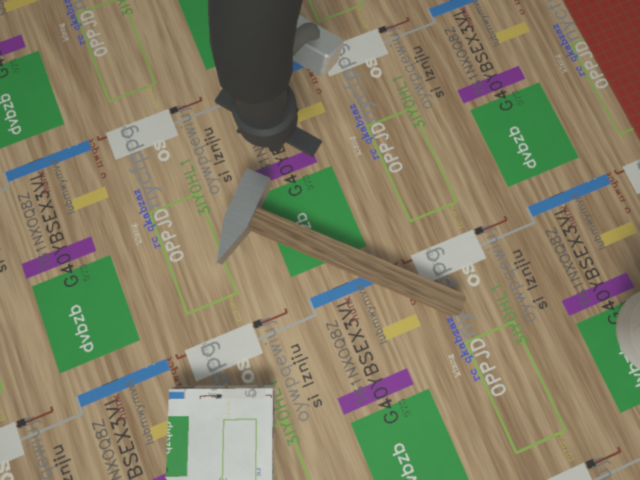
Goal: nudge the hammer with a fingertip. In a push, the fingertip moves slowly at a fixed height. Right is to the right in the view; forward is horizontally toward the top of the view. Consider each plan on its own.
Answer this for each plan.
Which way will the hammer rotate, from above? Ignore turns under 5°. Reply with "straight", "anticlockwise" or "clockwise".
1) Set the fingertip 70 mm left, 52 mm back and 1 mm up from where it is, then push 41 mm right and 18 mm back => straight
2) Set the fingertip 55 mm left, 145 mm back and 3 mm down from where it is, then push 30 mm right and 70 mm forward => clockwise
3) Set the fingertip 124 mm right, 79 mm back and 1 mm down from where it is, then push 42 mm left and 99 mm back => clockwise
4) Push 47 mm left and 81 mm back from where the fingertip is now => anticlockwise
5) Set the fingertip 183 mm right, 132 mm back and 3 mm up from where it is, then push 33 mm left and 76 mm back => clockwise
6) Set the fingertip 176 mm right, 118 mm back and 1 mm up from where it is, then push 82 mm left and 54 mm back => clockwise
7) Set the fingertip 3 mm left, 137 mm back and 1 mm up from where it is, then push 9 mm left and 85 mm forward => anticlockwise
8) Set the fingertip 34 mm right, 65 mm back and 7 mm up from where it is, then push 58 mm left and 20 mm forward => anticlockwise
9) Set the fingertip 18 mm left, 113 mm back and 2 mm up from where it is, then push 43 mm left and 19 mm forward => clockwise
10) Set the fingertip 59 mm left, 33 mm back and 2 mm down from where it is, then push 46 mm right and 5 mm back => clockwise
